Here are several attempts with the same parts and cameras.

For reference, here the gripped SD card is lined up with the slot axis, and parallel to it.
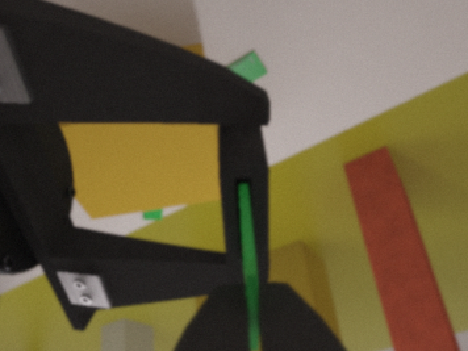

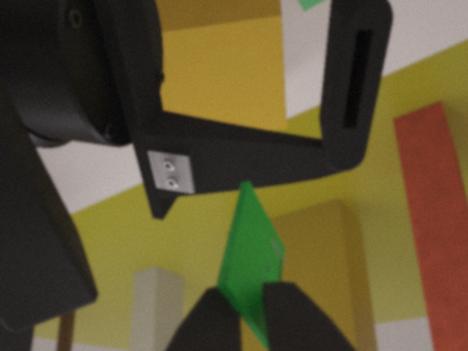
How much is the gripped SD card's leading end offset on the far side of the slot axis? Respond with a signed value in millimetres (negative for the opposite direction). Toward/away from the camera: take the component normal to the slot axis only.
15.9

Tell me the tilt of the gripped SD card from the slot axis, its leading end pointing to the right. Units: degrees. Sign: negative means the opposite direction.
6

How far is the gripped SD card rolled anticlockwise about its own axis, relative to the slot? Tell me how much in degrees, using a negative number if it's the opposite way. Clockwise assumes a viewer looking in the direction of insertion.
23

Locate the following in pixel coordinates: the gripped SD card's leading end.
(264, 217)

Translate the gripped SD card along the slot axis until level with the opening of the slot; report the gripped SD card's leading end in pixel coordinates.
(266, 151)

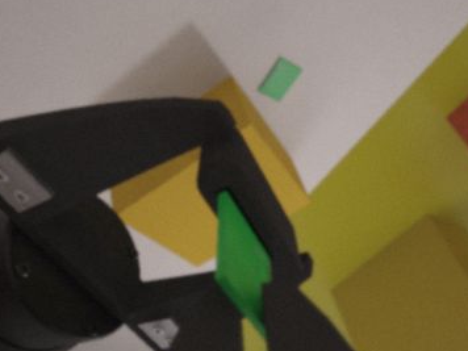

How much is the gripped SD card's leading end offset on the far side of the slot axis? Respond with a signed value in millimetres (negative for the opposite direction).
-0.3

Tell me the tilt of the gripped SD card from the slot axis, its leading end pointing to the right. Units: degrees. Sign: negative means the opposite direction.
0

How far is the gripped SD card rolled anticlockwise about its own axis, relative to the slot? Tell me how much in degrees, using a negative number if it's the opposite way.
0

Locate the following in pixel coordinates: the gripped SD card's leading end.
(245, 227)

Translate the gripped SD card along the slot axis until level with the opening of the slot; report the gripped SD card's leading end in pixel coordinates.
(245, 226)

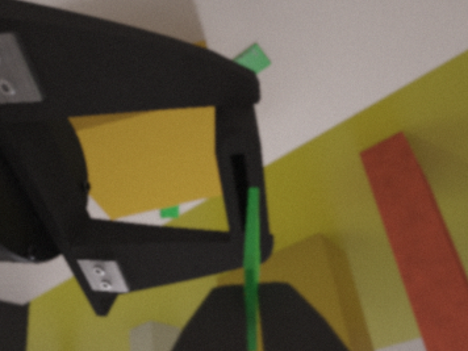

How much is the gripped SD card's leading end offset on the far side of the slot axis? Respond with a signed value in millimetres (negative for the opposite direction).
2.4

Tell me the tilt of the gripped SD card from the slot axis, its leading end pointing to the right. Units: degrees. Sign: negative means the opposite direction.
5

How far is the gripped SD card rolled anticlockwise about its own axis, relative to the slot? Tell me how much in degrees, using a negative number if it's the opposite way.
-5

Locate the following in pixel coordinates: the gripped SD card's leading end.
(254, 228)

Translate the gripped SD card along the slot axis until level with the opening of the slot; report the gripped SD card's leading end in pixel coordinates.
(251, 201)

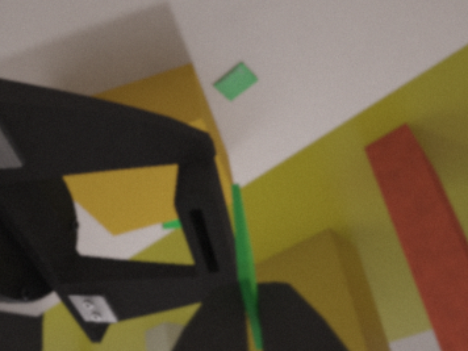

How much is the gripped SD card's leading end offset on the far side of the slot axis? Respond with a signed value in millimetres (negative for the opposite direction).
-17.7

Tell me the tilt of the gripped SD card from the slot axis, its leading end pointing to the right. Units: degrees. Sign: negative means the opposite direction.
-1

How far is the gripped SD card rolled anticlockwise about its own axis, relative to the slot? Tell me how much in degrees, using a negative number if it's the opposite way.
-1

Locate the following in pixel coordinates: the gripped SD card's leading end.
(242, 222)

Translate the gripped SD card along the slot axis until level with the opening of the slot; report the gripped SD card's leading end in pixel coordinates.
(240, 193)

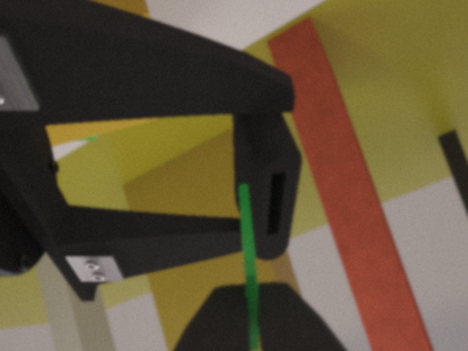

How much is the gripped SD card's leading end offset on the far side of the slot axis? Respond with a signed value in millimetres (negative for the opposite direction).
-5.2

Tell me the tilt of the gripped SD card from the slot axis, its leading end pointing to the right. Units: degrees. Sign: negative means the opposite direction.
7

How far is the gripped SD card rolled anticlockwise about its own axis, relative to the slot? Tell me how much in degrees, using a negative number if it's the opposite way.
0

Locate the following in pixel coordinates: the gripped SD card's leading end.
(245, 223)

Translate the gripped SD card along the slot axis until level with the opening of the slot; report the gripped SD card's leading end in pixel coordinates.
(239, 207)
